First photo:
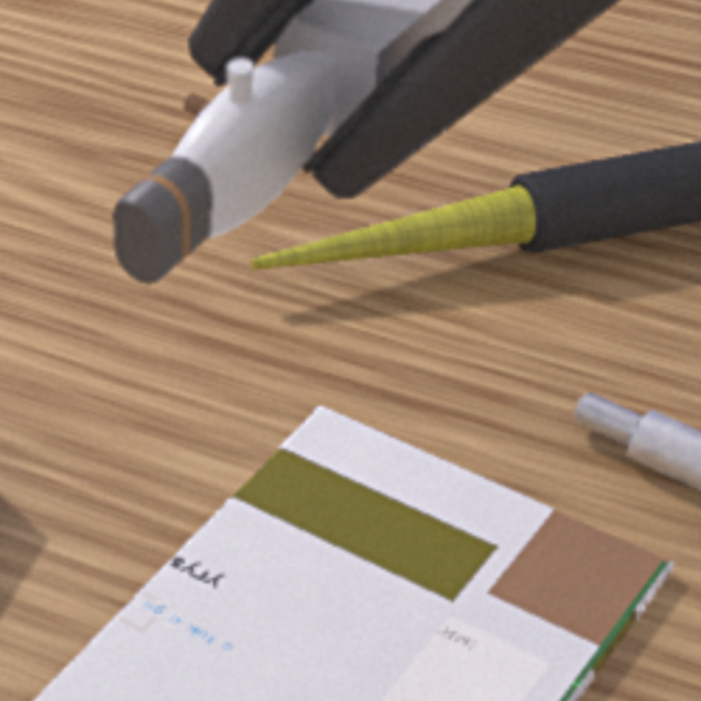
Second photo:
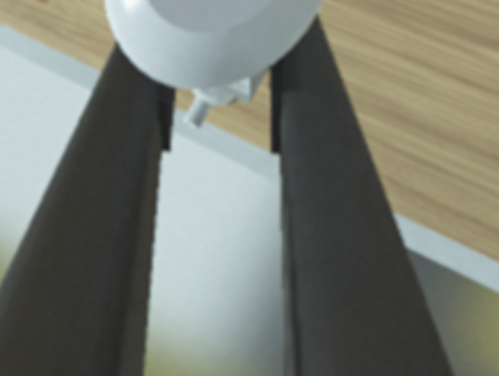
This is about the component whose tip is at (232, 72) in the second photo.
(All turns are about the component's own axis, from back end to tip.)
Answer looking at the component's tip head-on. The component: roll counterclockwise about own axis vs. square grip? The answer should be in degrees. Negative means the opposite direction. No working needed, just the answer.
+28
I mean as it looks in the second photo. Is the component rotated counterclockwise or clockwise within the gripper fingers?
clockwise
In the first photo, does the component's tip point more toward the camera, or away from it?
toward
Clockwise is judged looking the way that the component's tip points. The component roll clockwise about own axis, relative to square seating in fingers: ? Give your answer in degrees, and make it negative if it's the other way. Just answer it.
+28
